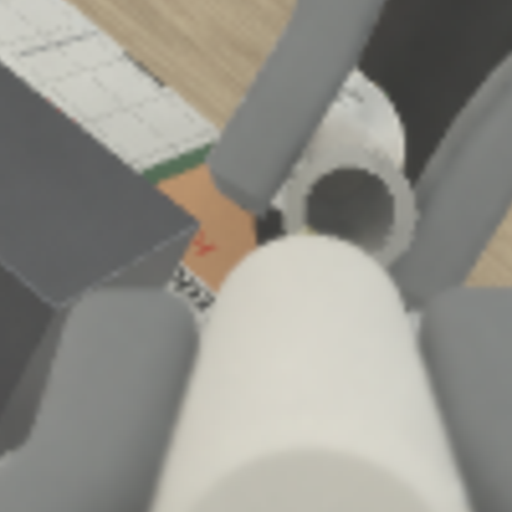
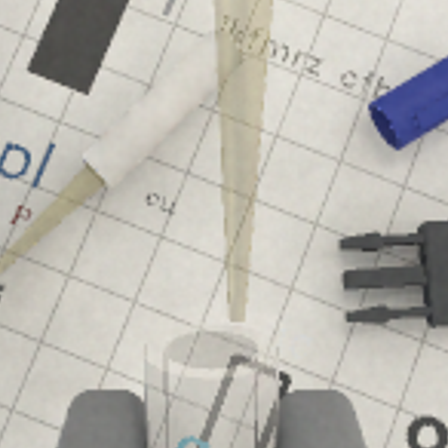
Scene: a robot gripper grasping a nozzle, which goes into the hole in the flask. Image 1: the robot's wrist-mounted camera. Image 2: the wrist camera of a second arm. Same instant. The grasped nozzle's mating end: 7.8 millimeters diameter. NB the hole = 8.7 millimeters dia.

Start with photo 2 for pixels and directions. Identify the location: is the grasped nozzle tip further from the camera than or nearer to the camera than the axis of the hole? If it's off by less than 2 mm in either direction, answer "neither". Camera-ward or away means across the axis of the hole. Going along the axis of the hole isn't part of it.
further

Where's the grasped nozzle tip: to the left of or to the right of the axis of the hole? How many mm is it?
2.4 mm right

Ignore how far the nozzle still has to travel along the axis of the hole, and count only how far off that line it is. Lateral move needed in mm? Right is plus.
-2.4 mm
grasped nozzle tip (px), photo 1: (307, 235)
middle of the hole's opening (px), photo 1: (349, 213)
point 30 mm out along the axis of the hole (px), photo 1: (364, 256)
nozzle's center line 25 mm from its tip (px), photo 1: (307, 274)
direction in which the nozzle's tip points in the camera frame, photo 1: [0.00, 0.04, 1.00]
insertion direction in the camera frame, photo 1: [-0.01, 0.04, 1.00]
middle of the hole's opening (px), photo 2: (211, 349)
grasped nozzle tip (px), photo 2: (236, 319)
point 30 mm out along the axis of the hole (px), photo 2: (211, 26)
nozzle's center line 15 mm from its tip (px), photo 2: (239, 167)
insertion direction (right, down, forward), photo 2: [0.00, 0.97, 0.24]
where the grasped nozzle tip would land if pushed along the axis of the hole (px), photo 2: (236, 333)
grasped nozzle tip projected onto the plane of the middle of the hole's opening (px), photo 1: (307, 233)
